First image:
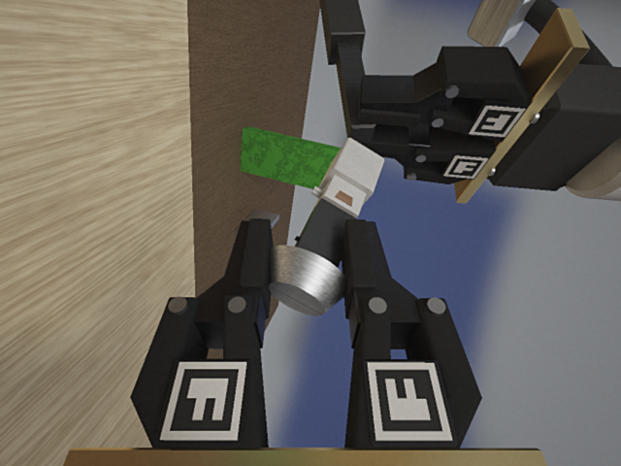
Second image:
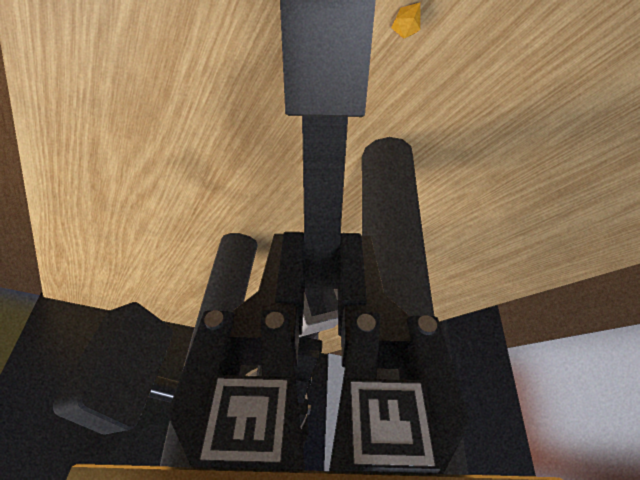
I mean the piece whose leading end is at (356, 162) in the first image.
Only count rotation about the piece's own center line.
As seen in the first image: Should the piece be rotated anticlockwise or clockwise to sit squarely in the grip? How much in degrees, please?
Anticlockwise, 23°
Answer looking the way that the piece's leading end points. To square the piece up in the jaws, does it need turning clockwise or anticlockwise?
Anticlockwise
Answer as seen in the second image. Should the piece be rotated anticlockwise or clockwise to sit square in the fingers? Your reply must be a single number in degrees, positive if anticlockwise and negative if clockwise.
-23
